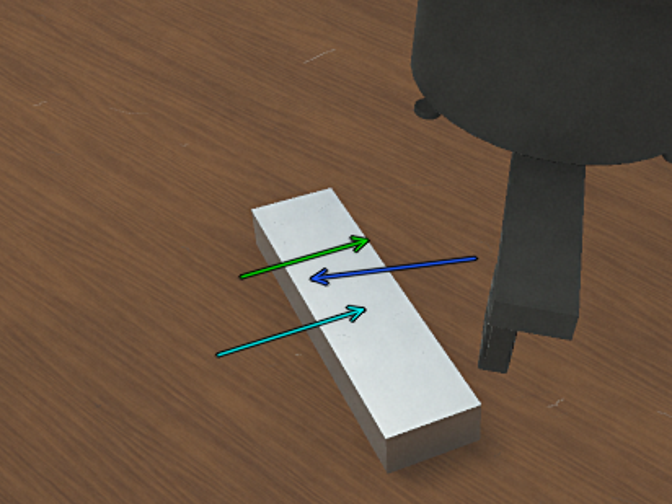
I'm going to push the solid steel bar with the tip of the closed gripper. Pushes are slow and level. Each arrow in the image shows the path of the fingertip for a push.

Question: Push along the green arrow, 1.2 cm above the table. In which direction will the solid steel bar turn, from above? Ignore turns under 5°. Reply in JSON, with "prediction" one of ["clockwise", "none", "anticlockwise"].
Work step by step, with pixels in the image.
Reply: The push goes from [241, 276] to [366, 240].
In the image, it goes mostly right.
The center of mass is at [356, 315]. Projected to the push's height, it's at [355, 310].
The push's line passes above the center of mass.
Pushing right, above the center of mass, turns it clockwise.
Answer: {"prediction": "clockwise"}
